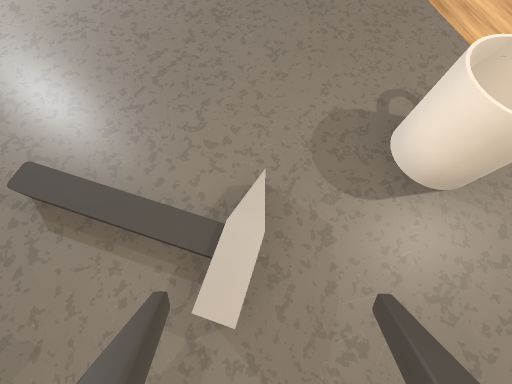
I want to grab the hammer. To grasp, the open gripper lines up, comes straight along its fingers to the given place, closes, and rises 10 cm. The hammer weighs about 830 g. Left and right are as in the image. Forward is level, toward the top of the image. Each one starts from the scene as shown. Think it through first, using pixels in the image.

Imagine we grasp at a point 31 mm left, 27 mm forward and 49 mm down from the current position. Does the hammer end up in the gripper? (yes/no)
Open fingertips: [153, 254] and [290, 256]
Their height above the table: 40 mm
Way in: clear.
Between the pads: nothing. They close 5 mm to the side of it.
Answer: no

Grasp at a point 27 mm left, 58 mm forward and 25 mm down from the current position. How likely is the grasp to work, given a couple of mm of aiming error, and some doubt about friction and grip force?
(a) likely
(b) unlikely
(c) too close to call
Open fingertips: [153, 202] and [300, 205]
Their height above the table: 64 mm
Way in: clear.
Between the pads: nothing. They close 36 mm to the side of it.
Answer: b
